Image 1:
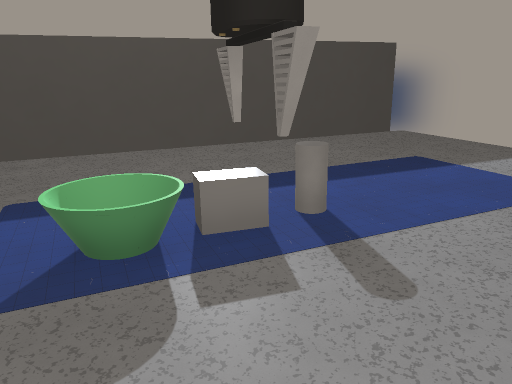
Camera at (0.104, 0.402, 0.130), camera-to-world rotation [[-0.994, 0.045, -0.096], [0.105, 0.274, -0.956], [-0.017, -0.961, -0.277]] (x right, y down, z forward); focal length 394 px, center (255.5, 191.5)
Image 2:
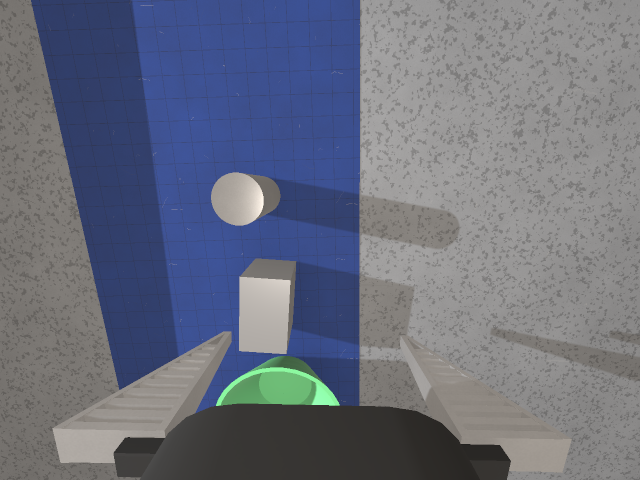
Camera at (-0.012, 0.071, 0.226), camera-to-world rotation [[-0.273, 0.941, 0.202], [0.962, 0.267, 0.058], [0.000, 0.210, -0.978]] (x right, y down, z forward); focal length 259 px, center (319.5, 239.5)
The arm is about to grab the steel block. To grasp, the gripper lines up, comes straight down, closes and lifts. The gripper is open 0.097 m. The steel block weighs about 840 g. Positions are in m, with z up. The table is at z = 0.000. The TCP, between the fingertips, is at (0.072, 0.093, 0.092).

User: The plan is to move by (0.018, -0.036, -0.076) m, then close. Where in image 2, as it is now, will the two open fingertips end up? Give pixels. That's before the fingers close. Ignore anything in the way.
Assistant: (215, 294) and (326, 296)

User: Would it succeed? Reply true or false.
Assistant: true

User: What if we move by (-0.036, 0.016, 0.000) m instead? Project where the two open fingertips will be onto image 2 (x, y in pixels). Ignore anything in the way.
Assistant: (273, 286) and (449, 290)

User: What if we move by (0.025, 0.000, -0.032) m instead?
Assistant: (239, 340) and (375, 343)

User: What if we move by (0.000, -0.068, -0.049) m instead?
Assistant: (163, 276) and (294, 279)

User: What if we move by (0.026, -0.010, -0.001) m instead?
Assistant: (206, 369) and (369, 373)

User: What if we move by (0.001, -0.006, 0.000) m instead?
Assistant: (221, 335) and (390, 339)

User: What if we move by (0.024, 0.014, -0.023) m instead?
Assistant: (255, 352) and (398, 355)
